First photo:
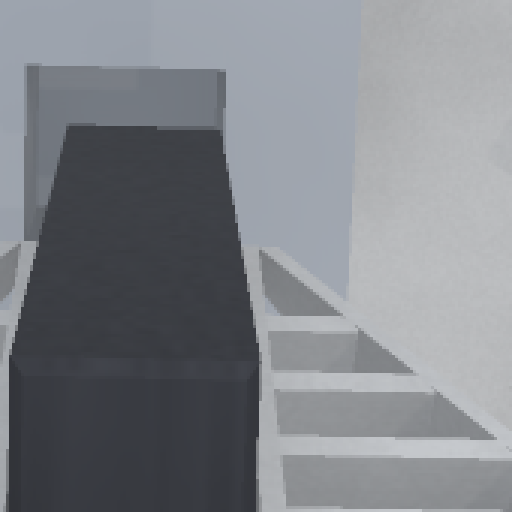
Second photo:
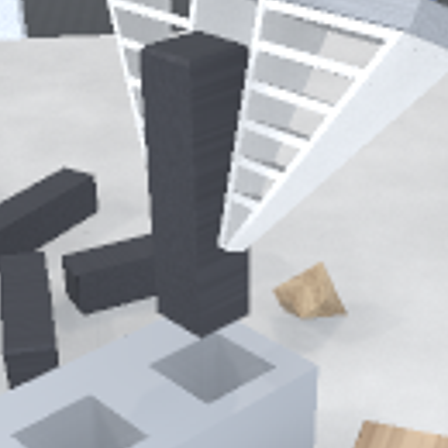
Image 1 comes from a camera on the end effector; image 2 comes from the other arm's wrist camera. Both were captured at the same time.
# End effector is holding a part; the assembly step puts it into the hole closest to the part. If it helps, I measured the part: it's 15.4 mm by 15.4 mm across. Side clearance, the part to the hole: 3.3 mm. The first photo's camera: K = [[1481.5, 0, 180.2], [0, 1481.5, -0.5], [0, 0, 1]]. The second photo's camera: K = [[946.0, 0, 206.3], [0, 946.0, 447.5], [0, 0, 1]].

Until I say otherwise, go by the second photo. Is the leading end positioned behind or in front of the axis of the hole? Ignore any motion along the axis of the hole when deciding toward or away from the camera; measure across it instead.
behind

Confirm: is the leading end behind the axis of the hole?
yes

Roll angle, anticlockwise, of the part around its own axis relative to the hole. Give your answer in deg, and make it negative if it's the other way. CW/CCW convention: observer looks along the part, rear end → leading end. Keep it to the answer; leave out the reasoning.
0
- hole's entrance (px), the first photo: (123, 165)
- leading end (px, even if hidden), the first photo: (142, 198)
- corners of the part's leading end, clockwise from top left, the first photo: (76, 131), (211, 135), (207, 264), (74, 260)
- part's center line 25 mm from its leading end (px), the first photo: (139, 282)
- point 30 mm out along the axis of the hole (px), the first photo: (117, 252)
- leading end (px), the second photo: (203, 316)
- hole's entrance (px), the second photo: (211, 366)
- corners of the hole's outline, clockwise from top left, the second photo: (148, 365), (215, 331), (276, 366), (207, 404)
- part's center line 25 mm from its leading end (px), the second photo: (200, 217)
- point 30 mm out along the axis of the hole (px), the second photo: (208, 254)
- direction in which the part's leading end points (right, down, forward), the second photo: [0.03, 0.77, 0.63]
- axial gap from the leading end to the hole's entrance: 13.1 mm
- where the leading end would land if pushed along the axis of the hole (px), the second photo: (205, 362)
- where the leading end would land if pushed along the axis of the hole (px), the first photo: (143, 164)

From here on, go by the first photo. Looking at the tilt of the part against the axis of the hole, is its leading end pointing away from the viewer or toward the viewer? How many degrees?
0 degrees

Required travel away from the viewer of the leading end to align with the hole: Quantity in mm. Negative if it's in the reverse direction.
0.1
